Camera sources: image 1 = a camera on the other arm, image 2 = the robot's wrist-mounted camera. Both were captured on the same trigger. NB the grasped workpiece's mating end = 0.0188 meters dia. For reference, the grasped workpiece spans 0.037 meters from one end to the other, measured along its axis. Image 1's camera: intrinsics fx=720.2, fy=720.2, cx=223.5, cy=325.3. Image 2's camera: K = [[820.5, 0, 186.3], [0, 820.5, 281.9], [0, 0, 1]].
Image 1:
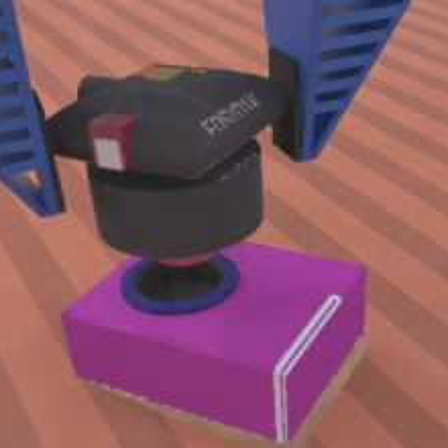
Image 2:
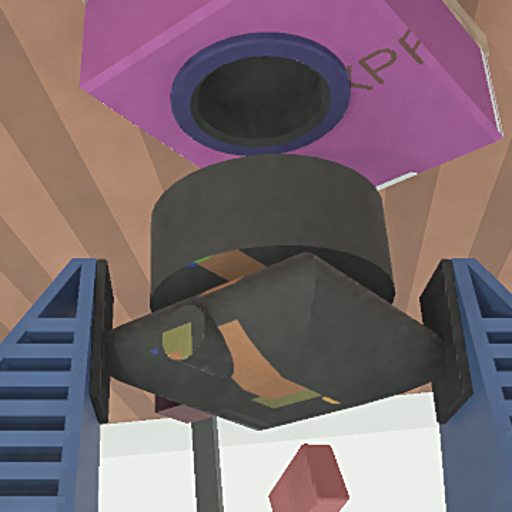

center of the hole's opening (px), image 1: (179, 276)
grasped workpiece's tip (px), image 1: (184, 249)
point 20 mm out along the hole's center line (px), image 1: (168, 198)
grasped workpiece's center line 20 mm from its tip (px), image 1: (174, 162)
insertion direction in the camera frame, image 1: [0.08, 0.82, 0.57]
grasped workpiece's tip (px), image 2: (263, 182)
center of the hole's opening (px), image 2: (260, 105)
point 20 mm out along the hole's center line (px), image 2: (265, 213)
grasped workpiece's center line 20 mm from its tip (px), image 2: (270, 295)
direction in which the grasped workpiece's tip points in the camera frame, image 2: [-0.01, -0.89, 0.46]
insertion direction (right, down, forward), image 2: [0.00, -0.89, 0.46]
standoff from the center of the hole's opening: 10.3 mm
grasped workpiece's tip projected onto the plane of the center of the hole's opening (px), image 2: (260, 129)
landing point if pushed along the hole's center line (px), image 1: (189, 288)
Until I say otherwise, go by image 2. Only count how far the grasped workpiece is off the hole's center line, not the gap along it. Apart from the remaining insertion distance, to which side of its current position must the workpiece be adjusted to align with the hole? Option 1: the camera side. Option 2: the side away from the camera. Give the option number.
1
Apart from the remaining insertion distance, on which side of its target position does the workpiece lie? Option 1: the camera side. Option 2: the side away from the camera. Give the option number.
2
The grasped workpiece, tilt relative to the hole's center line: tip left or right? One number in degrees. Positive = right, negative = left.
-0.7
